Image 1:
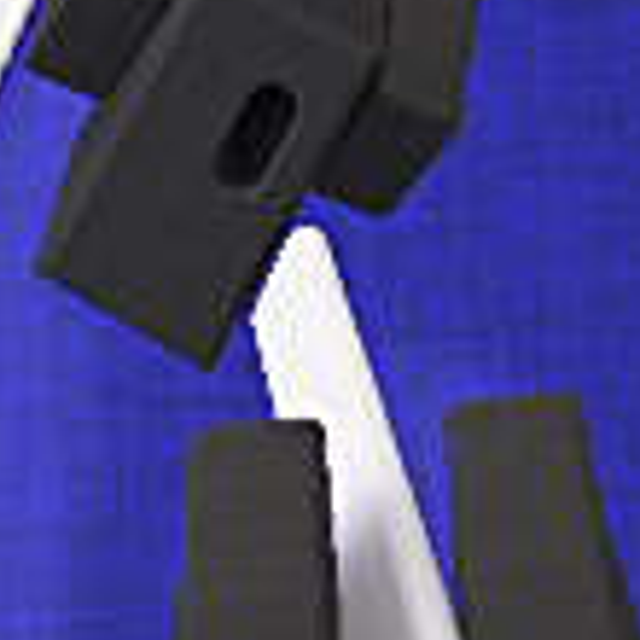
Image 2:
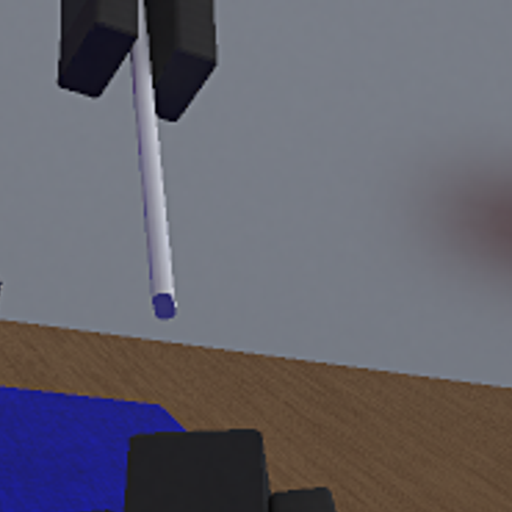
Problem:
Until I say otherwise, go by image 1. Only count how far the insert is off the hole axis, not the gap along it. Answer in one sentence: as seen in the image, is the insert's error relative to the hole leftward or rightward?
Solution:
Its error is rightward.
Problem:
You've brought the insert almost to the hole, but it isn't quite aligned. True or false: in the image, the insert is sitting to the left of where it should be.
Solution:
False
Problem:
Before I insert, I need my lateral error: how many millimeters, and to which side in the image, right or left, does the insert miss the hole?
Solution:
4.6 mm, right
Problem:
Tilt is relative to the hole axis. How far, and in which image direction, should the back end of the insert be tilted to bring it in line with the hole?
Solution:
9.5° to the left
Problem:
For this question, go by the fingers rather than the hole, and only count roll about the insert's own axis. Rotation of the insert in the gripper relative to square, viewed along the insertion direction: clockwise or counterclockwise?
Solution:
Clockwise
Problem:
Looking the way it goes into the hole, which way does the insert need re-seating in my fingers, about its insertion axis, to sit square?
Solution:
Counterclockwise
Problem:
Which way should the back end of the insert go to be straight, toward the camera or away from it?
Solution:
Away from the camera, by 5.3°.
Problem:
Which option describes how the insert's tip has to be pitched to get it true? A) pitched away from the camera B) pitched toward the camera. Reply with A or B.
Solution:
B
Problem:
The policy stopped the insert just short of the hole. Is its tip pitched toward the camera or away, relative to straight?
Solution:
Its tip is pitched away from the camera.
